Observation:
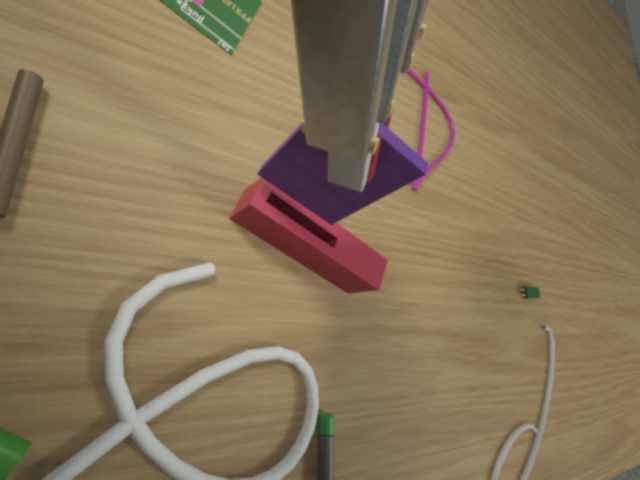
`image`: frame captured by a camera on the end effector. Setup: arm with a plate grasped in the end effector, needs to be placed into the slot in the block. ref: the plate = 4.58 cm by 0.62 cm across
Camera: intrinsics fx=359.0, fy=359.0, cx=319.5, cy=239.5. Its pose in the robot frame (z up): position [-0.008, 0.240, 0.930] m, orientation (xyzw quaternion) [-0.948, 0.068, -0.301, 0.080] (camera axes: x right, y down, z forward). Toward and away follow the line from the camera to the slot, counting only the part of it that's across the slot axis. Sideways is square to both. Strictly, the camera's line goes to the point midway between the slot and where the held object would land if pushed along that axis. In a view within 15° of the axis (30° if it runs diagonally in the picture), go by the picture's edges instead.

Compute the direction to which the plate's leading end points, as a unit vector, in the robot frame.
[0.01, -0.08, -1.00]

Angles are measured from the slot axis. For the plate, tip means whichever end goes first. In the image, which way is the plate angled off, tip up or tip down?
Tip down

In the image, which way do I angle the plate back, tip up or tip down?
Tip up

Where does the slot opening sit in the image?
[303, 221]

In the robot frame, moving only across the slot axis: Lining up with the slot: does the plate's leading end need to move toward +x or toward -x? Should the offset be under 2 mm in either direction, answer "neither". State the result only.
+x

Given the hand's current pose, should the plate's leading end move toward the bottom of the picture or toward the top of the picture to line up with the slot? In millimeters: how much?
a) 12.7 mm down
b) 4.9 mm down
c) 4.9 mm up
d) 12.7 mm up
a

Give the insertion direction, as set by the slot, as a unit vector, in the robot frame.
[0.00, 0.00, -1.00]

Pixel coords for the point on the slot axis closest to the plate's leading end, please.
[313, 216]

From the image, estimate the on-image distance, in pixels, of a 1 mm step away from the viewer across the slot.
1.5

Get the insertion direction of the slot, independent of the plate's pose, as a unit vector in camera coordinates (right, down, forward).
[-0.56, 0.19, 0.81]

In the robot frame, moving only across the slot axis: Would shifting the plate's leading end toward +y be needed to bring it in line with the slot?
No

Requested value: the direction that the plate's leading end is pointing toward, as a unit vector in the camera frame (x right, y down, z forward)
[-0.54, 0.27, 0.80]

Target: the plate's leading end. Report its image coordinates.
[297, 196]

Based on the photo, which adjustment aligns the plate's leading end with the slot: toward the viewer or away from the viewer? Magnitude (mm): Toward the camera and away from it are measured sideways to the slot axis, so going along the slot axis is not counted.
Away, 3.2 mm

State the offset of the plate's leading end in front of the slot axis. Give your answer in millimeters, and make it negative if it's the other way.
3.2

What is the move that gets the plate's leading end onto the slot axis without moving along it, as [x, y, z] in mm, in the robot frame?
[7.5, -10.8, 0.0]

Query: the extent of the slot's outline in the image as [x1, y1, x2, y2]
[265, 191, 337, 248]
